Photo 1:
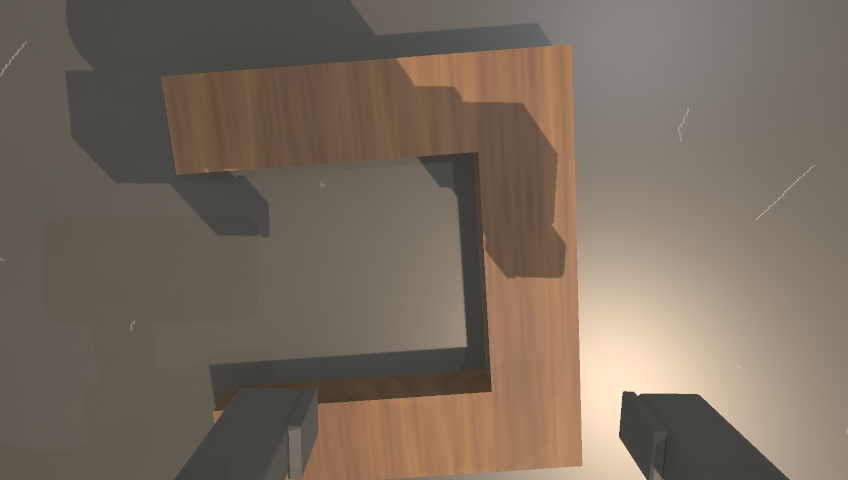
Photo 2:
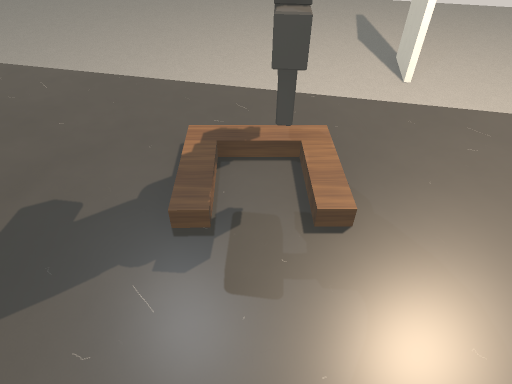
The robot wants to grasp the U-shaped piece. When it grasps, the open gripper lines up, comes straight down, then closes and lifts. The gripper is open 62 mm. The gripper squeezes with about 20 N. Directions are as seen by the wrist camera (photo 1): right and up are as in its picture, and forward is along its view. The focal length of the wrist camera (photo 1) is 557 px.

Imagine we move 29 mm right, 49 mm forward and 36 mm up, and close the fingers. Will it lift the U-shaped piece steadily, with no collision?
Yes
